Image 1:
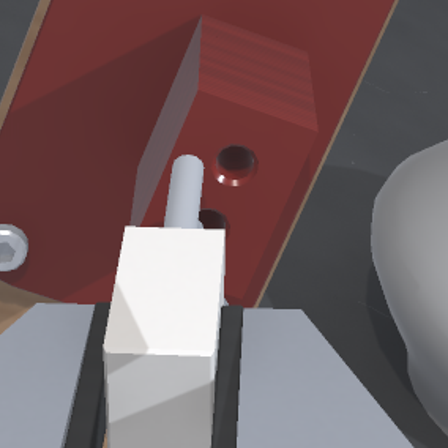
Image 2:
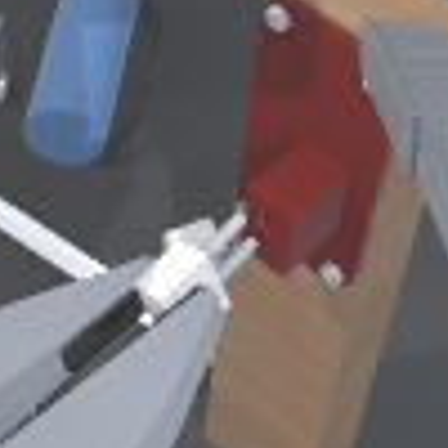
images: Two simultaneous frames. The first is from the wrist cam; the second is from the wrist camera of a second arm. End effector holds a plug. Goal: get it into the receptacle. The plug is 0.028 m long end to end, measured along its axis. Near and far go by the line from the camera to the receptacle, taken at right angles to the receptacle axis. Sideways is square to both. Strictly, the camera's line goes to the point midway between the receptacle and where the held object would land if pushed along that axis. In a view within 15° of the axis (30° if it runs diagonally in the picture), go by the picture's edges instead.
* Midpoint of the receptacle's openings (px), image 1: (220, 197)
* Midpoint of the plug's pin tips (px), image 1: (188, 198)
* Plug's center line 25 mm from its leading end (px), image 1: (163, 395)
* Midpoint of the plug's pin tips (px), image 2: (247, 229)
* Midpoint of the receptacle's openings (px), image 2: (265, 233)
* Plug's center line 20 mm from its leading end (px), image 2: (186, 291)
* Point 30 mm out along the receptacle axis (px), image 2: (172, 314)
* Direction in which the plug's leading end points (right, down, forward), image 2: [0.67, -0.61, 0.41]
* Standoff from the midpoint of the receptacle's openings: 2.2 mm
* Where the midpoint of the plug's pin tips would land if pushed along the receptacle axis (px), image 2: (253, 224)
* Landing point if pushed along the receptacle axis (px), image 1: (189, 187)
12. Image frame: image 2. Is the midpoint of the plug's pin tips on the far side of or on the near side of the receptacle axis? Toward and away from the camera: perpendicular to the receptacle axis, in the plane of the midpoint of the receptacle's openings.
Far side
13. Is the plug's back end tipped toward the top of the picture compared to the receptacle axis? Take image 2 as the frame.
No
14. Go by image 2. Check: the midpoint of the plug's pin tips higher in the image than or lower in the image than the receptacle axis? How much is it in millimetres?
Higher, 3.2 mm
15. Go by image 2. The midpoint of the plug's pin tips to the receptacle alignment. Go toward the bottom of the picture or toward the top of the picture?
Down
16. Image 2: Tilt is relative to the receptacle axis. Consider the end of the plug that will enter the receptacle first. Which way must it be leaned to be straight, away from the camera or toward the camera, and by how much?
Away from the camera, 9.0°
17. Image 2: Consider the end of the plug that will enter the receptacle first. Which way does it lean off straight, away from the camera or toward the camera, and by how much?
Toward the camera, 9.0°
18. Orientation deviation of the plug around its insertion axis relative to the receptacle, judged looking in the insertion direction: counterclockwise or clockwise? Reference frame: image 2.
counterclockwise
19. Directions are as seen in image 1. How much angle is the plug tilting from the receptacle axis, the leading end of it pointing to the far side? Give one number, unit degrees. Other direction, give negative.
-9.6
